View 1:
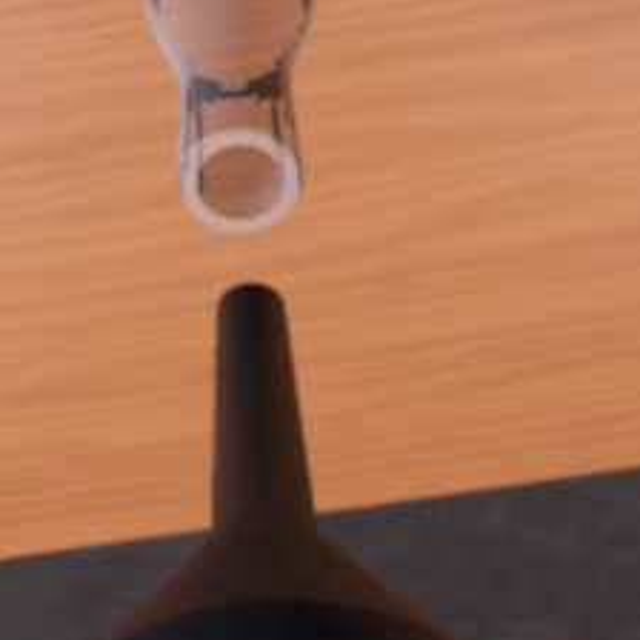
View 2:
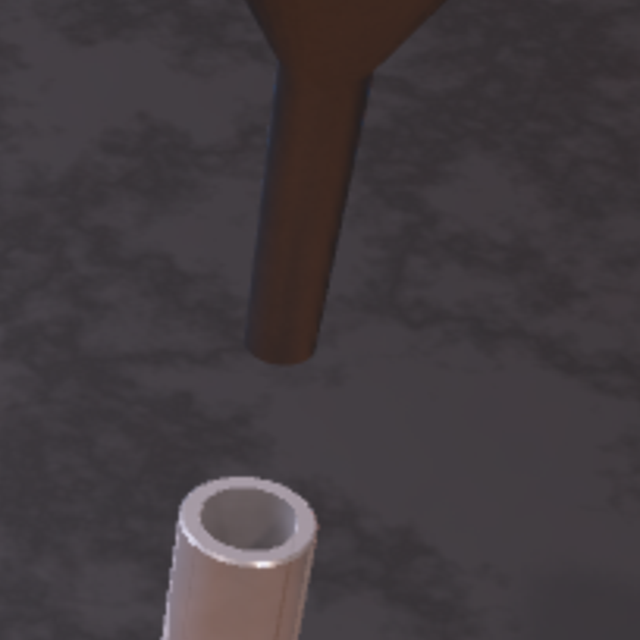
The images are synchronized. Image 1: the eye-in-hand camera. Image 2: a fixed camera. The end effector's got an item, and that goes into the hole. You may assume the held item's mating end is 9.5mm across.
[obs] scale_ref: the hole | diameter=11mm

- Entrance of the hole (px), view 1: (240, 183)
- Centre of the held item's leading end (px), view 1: (250, 310)
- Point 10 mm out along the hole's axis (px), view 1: (243, 229)
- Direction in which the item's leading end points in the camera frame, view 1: [0.00, -0.48, 0.88]
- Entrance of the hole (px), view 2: (248, 518)
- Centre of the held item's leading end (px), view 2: (279, 343)
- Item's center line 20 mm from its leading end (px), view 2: (306, 182)
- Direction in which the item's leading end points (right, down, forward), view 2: [0.00, 0.73, 0.69]
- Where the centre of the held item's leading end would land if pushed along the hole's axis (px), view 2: (250, 522)
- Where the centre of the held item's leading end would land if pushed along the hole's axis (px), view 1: (243, 187)
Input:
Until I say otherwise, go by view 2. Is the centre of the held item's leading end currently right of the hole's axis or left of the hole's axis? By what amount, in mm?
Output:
0 mm
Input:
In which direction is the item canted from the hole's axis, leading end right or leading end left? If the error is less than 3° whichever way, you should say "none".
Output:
none
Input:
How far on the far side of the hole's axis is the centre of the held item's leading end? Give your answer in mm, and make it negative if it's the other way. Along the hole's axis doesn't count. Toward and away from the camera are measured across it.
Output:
-1
